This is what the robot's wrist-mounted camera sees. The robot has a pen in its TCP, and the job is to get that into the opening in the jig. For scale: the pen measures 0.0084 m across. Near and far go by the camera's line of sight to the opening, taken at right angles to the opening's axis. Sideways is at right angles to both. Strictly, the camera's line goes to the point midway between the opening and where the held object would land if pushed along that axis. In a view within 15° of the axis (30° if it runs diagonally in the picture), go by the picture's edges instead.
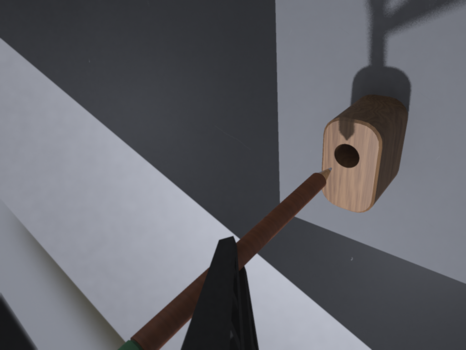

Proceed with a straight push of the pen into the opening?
Yes. It's lined up and straight, so slide it straight in.
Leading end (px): (331, 168)
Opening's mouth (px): (346, 156)
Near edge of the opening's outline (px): (354, 148)
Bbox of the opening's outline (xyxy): [334, 143, 359, 167]
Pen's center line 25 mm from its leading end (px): (306, 191)
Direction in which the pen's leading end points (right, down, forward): [0.63, -0.45, 0.63]
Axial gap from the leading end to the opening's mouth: 19 mm
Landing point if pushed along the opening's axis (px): (347, 153)
